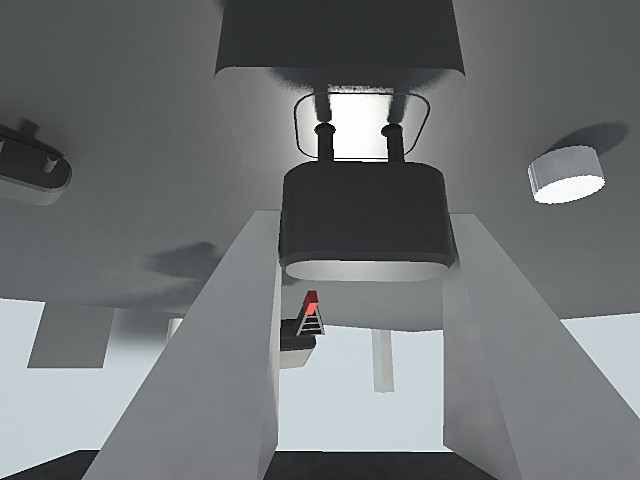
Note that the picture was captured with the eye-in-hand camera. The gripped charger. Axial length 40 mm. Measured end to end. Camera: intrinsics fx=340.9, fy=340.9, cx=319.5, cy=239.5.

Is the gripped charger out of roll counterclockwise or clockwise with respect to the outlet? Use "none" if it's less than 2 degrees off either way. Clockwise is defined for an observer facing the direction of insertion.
none
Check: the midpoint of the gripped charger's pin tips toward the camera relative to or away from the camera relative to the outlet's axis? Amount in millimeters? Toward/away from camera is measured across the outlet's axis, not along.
toward, 2 mm
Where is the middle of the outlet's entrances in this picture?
(358, 130)
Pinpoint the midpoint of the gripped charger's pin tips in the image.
(359, 131)
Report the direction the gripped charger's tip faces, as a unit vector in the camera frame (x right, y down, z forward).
[0.01, -0.94, 0.34]
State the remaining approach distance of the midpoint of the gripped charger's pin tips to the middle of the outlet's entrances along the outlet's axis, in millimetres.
2 mm
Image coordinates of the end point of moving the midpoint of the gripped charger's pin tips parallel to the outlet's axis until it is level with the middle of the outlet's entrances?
(359, 125)
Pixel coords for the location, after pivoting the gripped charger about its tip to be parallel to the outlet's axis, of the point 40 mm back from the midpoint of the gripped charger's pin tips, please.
(365, 271)
